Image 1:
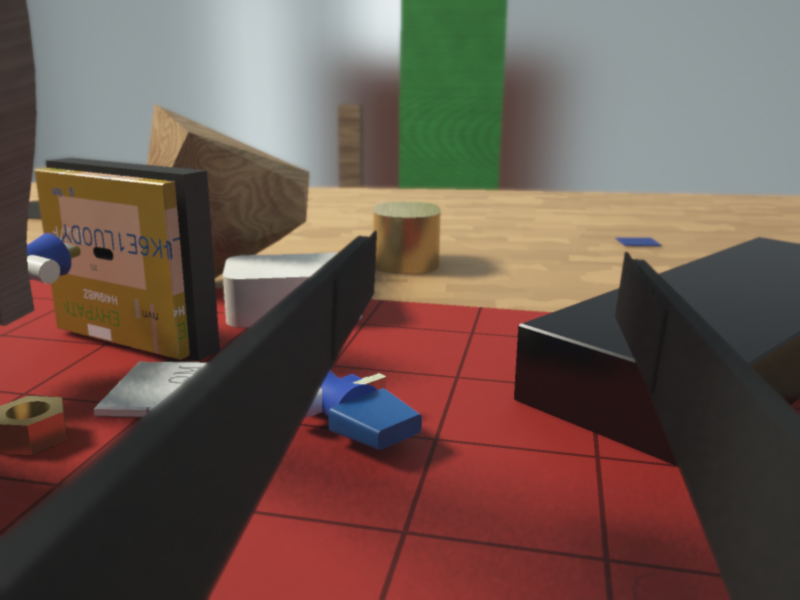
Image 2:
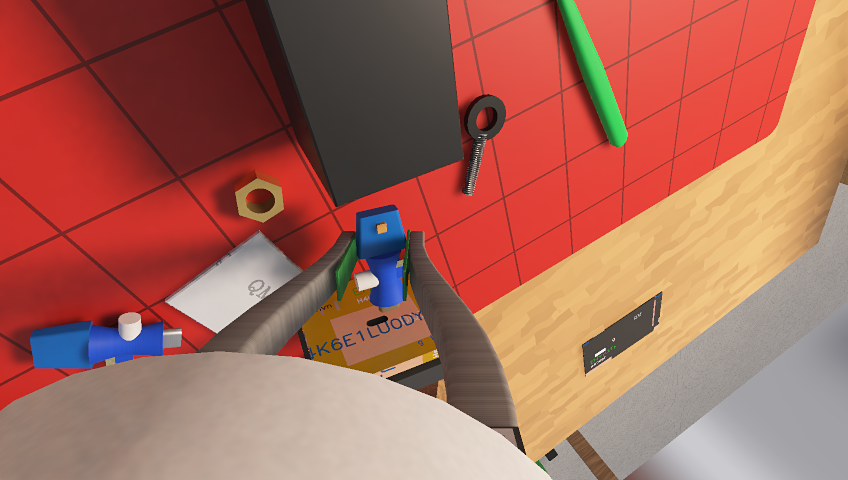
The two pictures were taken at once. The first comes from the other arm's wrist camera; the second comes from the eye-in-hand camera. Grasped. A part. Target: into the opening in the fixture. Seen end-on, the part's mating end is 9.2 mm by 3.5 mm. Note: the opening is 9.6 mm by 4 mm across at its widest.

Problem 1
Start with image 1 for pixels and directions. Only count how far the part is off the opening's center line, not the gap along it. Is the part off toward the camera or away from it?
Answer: away
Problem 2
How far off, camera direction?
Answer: 4.3 mm too far from the camera.
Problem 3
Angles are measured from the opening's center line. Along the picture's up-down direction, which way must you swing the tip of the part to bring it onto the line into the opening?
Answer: Downward
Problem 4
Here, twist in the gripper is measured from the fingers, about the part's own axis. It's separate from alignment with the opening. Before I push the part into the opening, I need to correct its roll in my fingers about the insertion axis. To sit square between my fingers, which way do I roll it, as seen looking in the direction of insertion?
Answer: Clockwise
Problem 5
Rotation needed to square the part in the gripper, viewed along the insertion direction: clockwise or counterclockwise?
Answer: Clockwise
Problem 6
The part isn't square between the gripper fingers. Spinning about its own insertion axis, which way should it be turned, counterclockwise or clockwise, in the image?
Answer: clockwise
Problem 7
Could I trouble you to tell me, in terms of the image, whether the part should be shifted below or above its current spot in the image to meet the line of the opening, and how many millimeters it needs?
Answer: Below, 3.9 mm
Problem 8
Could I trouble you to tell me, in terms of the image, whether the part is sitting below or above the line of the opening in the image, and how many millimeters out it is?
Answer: Above, 3.9 mm
